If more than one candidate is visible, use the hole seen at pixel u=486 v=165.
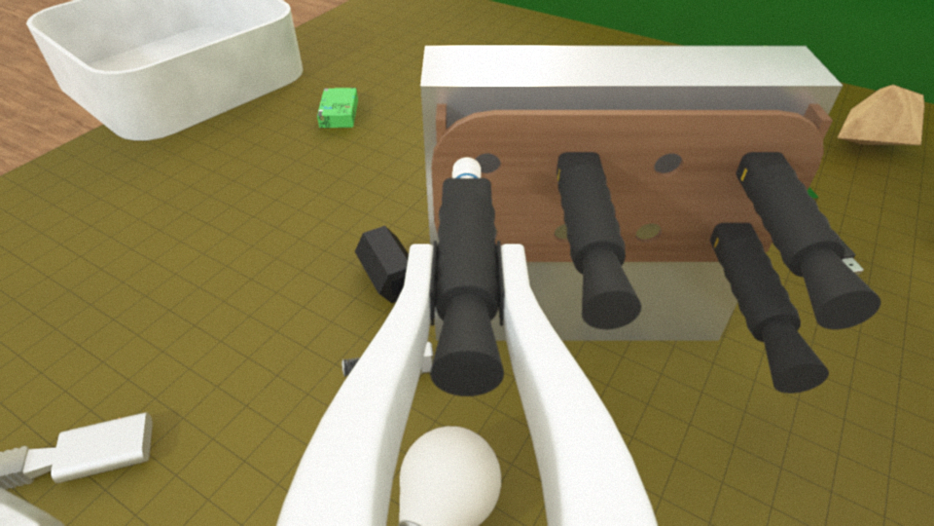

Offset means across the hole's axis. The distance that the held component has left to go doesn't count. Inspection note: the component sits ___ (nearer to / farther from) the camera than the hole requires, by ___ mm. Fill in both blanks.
Nearer to, 10 mm
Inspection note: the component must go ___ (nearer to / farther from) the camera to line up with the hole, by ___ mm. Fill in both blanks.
Farther from, 10 mm
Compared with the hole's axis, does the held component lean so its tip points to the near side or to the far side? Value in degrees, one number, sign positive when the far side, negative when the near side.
+3
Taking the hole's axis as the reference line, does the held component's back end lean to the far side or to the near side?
Near side
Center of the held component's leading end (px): (466, 169)
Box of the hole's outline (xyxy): [473, 153, 500, 176]
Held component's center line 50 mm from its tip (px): (467, 291)
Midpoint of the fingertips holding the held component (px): (467, 256)
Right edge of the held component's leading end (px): (480, 168)
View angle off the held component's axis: 33°
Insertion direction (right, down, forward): [0.00, -0.70, 0.71]
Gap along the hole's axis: 16 mm
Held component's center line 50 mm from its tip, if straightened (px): (466, 298)
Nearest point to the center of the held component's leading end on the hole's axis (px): (488, 196)
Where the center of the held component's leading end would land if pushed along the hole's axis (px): (466, 138)
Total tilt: 3°
